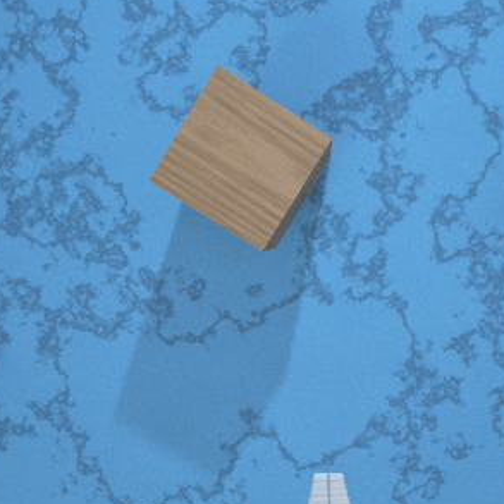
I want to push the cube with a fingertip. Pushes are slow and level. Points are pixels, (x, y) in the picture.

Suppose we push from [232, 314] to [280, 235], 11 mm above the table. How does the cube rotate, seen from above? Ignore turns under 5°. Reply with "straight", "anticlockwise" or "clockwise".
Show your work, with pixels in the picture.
In the picture, it goes mostly up.
The center of mass is at [250, 168]. Projected to the push's height, it's at [255, 173].
The push's line passes right of the center of mass.
Pushing up, right of the center of mass, turns it counterclockwise.
Answer: anticlockwise
